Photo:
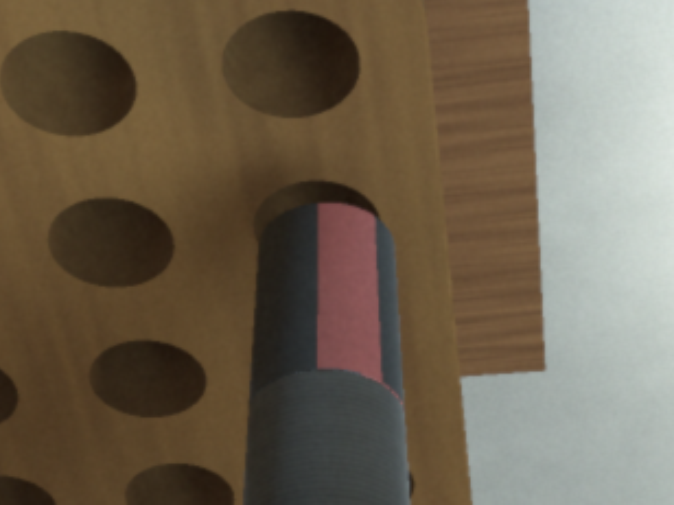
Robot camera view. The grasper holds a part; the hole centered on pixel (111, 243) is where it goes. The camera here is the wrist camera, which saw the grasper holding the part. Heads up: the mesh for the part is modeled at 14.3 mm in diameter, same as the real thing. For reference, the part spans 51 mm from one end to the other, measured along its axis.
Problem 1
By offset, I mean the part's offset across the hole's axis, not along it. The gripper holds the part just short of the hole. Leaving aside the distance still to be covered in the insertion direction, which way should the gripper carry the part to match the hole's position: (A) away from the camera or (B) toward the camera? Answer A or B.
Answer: A
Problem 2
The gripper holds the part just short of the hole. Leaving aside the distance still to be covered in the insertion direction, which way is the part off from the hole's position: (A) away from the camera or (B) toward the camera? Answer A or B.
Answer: B
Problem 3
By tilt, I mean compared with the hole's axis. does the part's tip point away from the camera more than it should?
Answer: no
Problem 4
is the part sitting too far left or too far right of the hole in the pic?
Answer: too far right
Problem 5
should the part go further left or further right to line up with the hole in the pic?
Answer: further left
